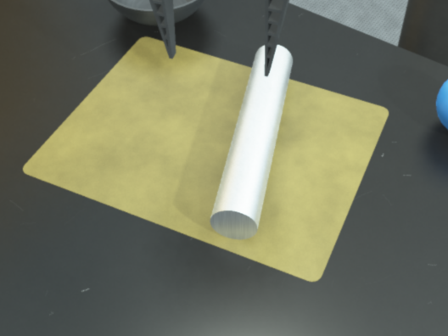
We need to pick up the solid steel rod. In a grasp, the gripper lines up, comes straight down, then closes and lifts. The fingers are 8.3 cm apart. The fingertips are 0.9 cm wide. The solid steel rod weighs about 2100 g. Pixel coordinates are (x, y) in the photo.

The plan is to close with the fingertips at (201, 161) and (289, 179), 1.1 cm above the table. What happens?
It swings in the fingers, since they grip too far from its center of mass.
